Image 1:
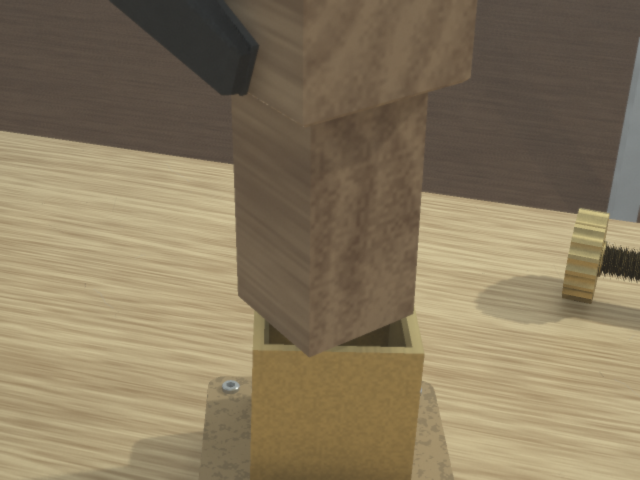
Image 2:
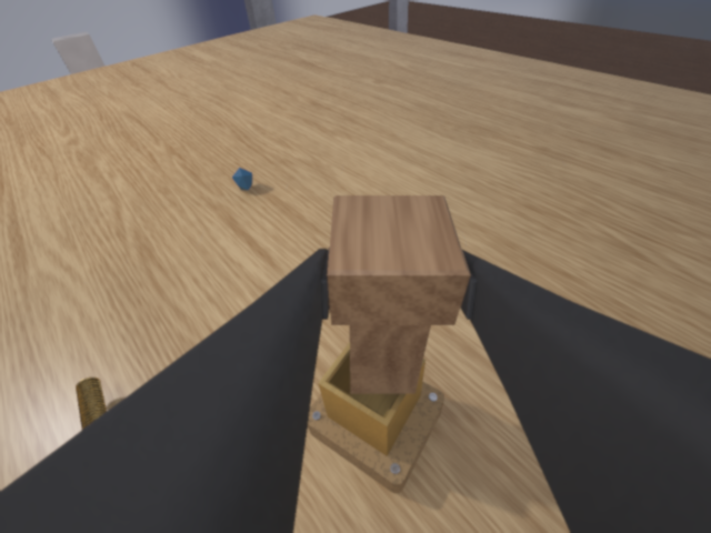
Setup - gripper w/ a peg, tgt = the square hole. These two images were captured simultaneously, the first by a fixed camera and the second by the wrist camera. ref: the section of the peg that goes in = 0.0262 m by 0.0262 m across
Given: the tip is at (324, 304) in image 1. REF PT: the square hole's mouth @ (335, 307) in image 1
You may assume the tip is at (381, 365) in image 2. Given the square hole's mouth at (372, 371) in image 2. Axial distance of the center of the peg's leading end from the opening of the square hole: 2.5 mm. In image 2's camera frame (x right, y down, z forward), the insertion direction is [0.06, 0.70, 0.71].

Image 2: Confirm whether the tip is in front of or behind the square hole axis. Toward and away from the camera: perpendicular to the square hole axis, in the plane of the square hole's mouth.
Behind
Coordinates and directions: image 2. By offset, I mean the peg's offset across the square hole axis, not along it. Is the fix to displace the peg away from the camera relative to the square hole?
No
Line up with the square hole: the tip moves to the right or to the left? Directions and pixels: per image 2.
Left
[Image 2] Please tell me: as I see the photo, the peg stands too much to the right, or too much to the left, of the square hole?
Too much to the right
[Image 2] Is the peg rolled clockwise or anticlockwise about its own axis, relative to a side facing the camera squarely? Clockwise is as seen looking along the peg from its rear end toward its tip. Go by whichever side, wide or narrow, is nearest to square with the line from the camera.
Anticlockwise
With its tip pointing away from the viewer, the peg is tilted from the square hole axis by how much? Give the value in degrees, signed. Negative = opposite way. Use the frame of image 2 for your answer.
-2
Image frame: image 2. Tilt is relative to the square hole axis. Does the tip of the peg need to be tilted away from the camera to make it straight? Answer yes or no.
yes
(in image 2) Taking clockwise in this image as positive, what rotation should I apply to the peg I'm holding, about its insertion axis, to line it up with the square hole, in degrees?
+34°
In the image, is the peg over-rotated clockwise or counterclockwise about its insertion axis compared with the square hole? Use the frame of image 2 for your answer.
counterclockwise
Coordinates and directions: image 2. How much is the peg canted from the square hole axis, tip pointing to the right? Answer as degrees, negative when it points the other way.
-4
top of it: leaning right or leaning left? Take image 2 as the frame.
right
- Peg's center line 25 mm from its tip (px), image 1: (326, 199)
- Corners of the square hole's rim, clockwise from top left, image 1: (270, 274), (394, 277), (407, 344), (268, 341)
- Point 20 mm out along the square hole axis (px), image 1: (340, 222)
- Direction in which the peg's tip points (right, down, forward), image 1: [-0.01, 0.86, 0.51]
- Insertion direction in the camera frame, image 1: [-0.05, 0.89, 0.46]
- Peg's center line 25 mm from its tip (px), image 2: (384, 330)
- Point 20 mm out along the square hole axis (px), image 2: (371, 345)
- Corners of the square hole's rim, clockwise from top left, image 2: (363, 334), (416, 361), (384, 415), (328, 380)
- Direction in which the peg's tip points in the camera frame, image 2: [0.00, 0.72, 0.69]
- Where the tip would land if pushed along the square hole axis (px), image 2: (381, 368)
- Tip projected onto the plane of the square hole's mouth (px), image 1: (324, 315)
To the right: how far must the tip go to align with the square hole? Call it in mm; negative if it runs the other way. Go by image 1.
2.2
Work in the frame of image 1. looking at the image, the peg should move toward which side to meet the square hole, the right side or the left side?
the right side
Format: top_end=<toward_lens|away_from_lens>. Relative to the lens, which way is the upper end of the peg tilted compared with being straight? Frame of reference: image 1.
top_end=toward_lens
